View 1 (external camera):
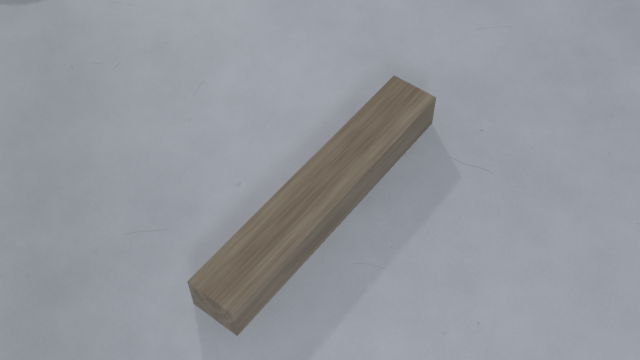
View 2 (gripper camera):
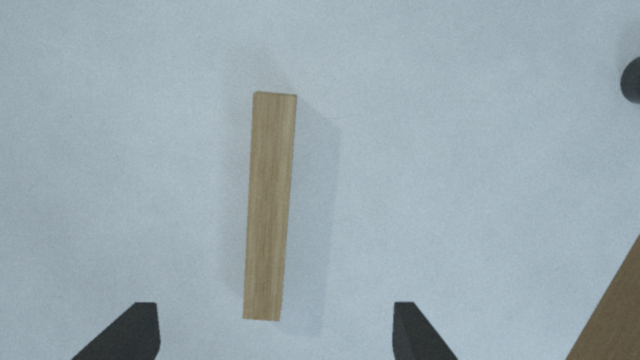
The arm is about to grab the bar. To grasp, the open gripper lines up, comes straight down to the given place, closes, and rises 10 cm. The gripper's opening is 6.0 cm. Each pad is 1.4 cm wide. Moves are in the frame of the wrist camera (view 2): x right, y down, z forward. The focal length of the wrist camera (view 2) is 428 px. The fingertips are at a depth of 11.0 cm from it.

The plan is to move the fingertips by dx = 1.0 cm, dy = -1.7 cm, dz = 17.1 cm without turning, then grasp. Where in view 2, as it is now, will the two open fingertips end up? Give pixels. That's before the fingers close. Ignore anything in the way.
(271, 209) and (363, 209)

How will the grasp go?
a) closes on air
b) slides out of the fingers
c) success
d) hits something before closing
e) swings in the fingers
d
